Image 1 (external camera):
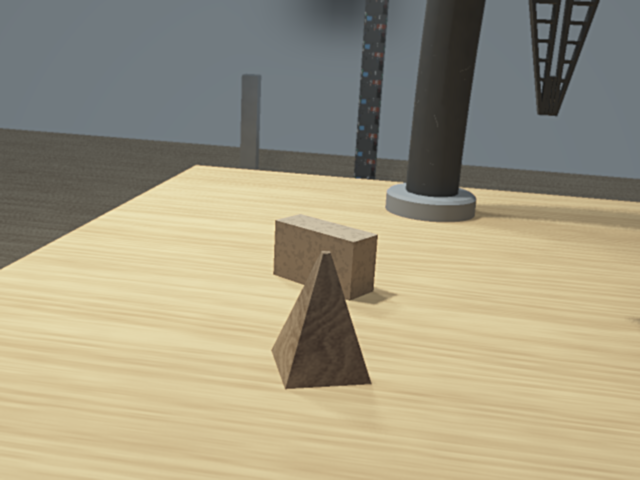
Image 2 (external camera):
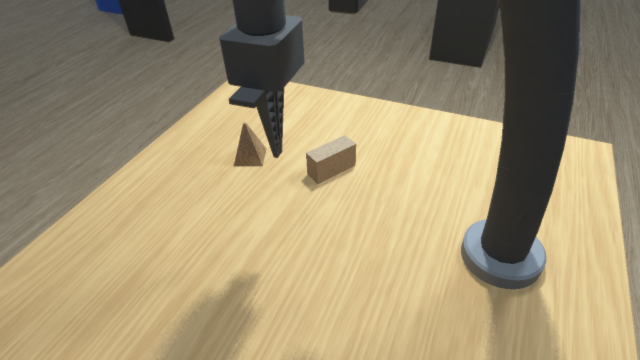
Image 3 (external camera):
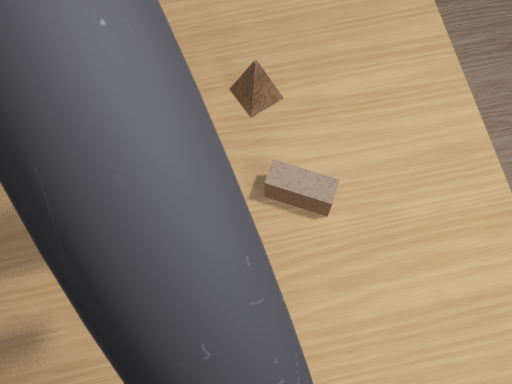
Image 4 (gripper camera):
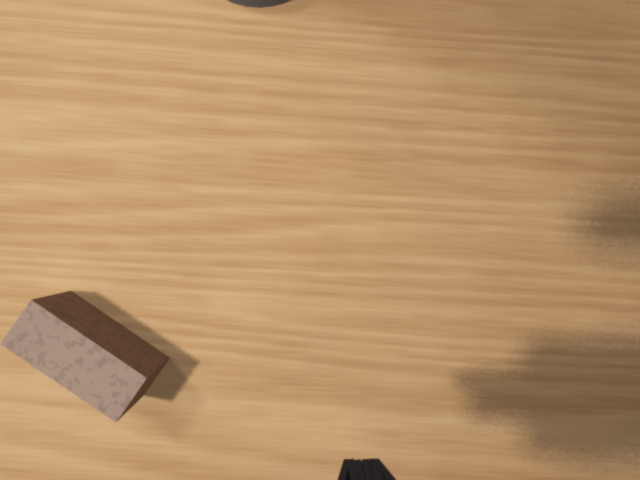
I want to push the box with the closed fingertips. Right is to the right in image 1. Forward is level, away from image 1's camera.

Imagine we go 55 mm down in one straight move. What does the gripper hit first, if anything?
Nothing
